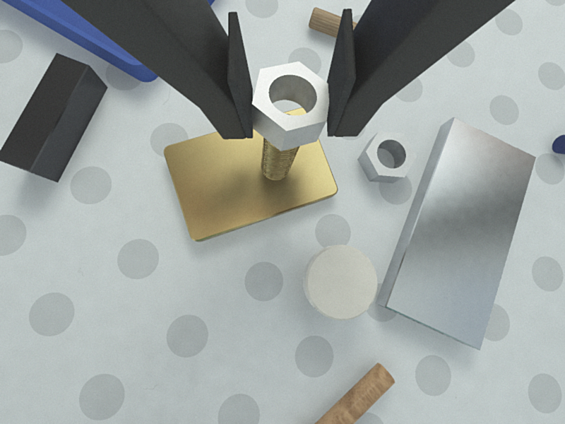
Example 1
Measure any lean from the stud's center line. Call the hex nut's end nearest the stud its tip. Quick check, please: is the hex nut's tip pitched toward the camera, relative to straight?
Yes

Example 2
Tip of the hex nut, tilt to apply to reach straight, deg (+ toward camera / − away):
-9°

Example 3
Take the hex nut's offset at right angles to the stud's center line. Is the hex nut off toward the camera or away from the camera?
away from the camera

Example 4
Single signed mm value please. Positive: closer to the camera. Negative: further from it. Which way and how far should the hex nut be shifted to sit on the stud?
4.2
